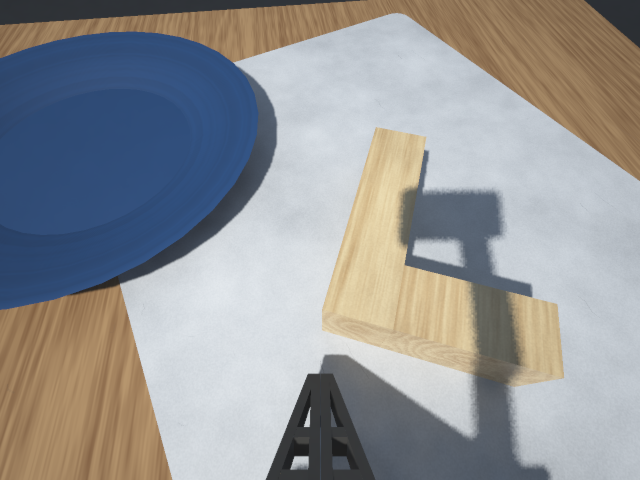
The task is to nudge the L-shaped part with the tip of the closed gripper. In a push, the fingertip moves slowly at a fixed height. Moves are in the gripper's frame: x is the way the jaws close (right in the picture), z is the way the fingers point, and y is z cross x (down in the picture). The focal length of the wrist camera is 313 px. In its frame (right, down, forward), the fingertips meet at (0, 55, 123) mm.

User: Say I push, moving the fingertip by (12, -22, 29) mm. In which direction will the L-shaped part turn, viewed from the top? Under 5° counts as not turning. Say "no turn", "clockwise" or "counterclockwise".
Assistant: clockwise

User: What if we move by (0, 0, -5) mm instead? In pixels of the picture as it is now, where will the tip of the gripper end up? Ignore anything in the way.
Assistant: (320, 391)

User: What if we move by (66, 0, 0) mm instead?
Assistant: (488, 380)

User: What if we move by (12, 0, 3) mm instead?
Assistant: (349, 374)
